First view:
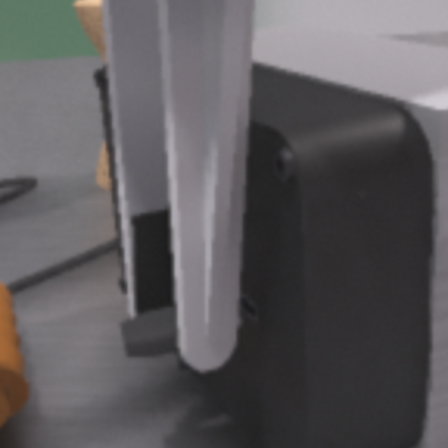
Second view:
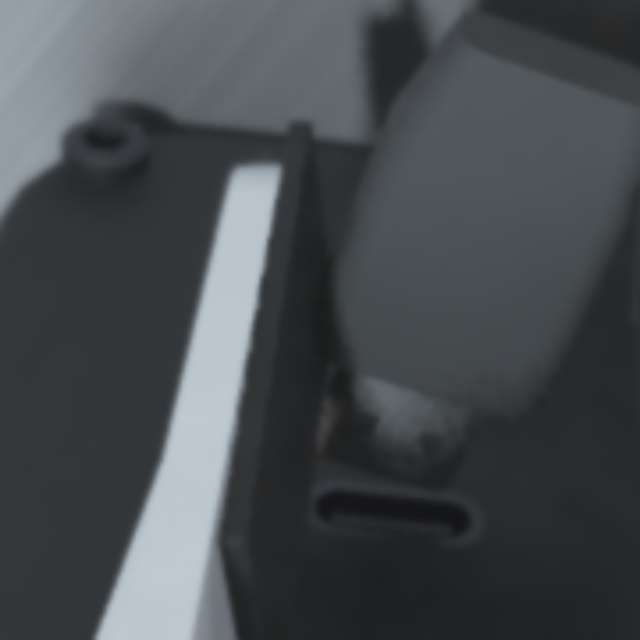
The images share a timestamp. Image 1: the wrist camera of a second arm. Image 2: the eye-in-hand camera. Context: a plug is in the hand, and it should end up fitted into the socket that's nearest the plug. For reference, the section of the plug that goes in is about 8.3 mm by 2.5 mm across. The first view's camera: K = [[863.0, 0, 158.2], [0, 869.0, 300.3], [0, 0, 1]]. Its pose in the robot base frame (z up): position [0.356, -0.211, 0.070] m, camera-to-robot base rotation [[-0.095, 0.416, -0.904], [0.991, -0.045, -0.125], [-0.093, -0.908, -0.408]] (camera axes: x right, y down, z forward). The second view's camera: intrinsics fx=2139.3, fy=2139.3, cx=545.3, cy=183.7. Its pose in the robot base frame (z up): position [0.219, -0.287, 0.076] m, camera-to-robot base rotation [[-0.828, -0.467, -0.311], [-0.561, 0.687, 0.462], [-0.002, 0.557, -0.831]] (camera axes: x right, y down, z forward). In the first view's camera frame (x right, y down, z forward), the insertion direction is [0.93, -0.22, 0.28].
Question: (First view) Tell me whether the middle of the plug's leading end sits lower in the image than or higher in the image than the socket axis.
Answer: Lower

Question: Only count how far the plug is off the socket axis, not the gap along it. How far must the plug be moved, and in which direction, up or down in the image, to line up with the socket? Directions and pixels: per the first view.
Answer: 1.0 mm up

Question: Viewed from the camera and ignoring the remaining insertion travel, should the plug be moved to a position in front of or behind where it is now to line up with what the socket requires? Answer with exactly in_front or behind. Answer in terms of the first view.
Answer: behind

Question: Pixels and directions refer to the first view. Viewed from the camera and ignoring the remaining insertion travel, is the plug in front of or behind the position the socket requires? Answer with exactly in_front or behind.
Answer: in_front

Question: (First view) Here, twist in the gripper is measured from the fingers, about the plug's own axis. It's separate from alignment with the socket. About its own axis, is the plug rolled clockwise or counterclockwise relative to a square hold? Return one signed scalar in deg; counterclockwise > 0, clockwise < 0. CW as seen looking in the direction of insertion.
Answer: 2.2

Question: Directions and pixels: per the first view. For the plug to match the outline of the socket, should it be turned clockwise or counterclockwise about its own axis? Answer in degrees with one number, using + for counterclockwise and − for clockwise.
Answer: 0.0

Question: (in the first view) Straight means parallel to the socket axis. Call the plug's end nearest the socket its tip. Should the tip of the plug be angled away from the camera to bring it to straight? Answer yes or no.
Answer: yes

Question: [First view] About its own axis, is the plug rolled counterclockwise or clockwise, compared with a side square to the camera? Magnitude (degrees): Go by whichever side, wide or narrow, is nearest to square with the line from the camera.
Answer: Unclear from this view: somewhere between 56.0 degrees clockwise and 17.0 degrees clockwise. A closer look or another angle would help.
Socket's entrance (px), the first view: (248, 306)
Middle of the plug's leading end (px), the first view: (238, 314)
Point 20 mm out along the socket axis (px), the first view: (165, 327)
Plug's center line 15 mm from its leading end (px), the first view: (172, 328)
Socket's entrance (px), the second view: (393, 514)
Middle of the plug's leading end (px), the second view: (378, 464)
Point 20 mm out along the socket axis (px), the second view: (435, 218)
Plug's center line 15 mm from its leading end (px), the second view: (476, 242)
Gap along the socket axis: 3.0 mm
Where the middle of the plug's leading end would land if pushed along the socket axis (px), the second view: (372, 505)
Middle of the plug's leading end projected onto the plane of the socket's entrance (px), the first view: (250, 310)
